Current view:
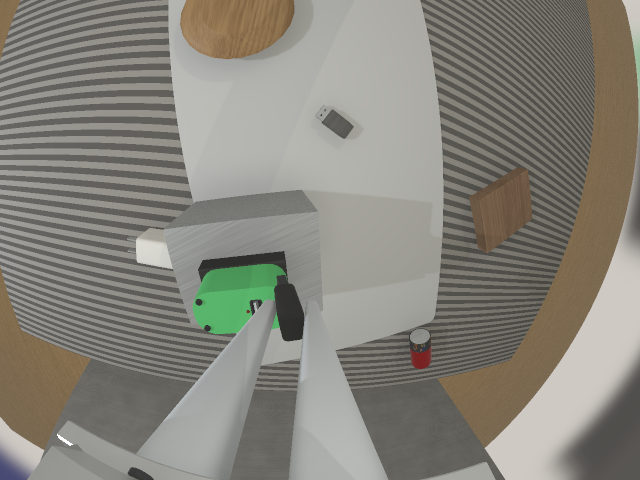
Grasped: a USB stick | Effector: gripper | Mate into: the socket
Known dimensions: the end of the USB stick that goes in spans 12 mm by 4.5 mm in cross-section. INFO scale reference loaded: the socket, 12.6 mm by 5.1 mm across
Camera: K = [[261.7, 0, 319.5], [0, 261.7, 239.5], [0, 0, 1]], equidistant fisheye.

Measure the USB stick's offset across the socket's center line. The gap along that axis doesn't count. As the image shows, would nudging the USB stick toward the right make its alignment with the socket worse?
Yes
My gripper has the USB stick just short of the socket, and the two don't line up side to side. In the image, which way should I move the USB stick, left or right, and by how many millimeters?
Left, 13.4 mm
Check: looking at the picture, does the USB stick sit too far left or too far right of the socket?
Too far right
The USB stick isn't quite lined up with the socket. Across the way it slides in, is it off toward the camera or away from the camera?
toward
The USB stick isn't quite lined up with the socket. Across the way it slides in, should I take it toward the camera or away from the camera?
away
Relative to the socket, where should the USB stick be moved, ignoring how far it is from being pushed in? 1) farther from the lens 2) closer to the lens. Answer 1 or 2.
1
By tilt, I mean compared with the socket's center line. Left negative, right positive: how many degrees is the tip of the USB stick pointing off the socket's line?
-4°
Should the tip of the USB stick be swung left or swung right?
It should be swung right.
